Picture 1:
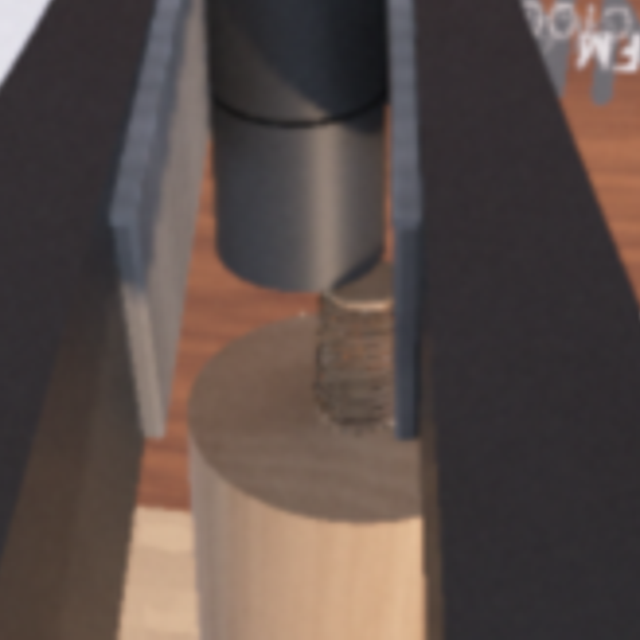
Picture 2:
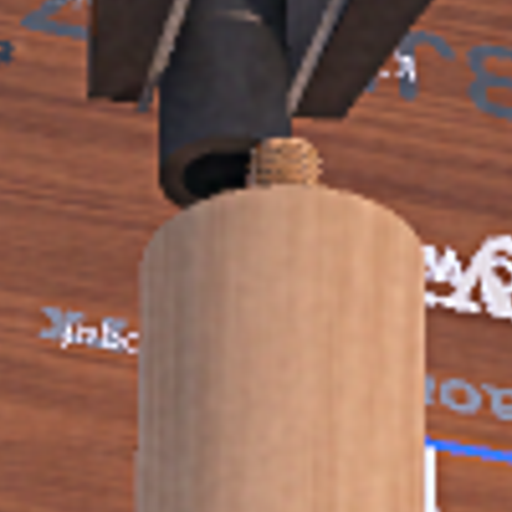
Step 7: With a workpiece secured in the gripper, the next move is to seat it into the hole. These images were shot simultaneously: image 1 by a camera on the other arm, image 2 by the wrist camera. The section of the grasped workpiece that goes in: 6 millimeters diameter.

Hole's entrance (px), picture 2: (225, 177)
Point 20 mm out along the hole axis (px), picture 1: (305, 457)
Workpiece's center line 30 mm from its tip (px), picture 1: (346, 582)
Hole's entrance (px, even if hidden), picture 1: (300, 243)
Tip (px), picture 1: (364, 279)
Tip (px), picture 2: (284, 157)

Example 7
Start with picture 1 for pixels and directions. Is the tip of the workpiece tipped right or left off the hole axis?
Right
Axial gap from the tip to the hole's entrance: 0.3 mm
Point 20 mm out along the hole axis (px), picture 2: (229, 374)
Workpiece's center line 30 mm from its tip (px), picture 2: (279, 464)
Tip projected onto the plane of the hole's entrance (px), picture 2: (284, 154)

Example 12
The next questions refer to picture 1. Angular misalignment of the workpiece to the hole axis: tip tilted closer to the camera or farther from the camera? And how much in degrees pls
0 deg

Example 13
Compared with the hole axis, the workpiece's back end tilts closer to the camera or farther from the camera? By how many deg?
0 deg

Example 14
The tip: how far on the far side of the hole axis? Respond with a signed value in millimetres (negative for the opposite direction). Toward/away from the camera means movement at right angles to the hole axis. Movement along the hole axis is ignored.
-3.9
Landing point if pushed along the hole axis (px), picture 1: (364, 276)

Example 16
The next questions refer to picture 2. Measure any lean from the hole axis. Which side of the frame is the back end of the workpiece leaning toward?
Left
